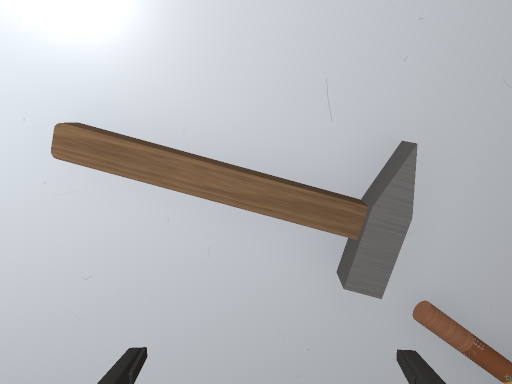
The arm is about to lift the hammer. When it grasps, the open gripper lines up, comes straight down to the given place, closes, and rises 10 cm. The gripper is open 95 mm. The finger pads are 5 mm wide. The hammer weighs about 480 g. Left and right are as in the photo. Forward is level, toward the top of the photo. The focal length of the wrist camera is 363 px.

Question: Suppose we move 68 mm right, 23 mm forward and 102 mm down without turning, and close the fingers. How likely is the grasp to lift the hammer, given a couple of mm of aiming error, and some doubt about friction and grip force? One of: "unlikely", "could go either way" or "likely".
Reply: likely
